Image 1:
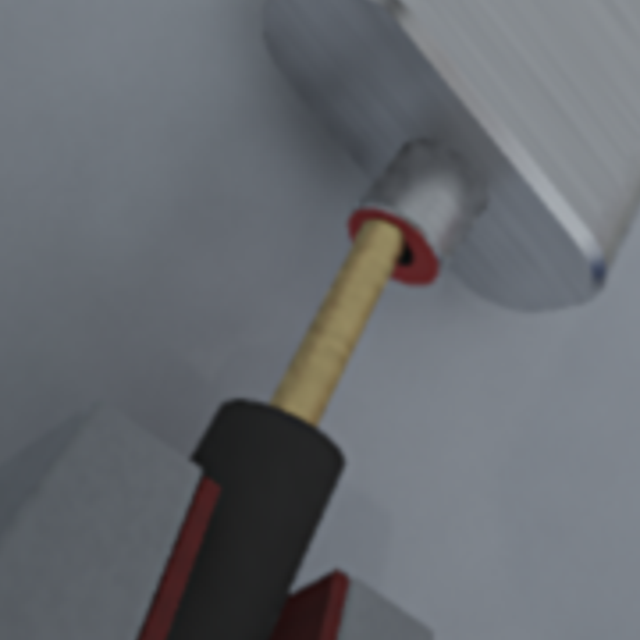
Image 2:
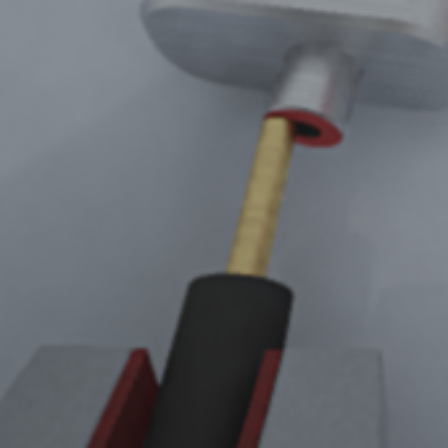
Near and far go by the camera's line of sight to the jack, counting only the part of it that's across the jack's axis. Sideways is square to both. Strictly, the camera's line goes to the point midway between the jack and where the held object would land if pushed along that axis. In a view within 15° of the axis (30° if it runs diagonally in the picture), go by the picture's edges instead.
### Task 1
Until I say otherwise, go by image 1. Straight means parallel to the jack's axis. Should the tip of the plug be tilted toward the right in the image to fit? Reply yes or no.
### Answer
yes
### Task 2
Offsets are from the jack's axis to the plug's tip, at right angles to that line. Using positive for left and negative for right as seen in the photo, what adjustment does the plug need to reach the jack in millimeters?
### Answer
-1.4 mm
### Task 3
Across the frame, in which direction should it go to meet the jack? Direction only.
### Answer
right
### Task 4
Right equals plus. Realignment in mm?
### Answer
1.4 mm
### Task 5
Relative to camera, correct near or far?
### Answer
Far
